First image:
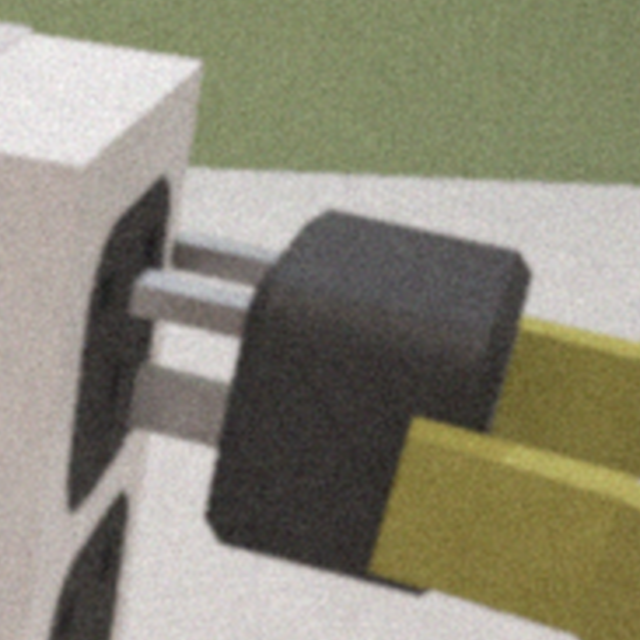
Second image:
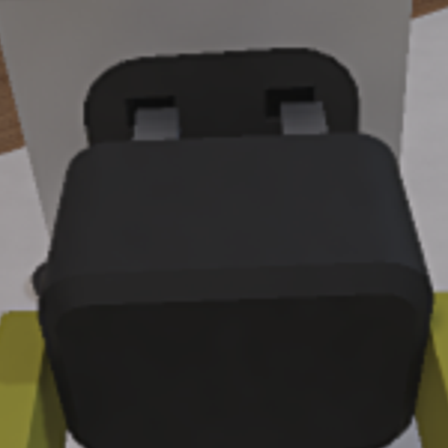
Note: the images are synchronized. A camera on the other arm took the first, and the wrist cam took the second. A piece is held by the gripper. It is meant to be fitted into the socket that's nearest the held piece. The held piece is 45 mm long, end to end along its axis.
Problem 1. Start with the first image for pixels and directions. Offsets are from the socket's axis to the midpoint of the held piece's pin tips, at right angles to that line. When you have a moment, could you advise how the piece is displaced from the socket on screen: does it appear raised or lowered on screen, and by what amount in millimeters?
Raised, 0.9 mm

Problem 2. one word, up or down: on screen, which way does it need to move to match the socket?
down

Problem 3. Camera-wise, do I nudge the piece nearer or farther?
nearer

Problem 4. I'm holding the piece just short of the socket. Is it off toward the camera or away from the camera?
It's off away from the camera.

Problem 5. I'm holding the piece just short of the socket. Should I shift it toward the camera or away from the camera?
I should shift it toward the camera.

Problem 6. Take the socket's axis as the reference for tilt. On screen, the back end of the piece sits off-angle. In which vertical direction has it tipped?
Down

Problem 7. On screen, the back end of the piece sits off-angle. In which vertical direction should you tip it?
Up

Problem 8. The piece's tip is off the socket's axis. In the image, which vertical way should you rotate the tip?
Down
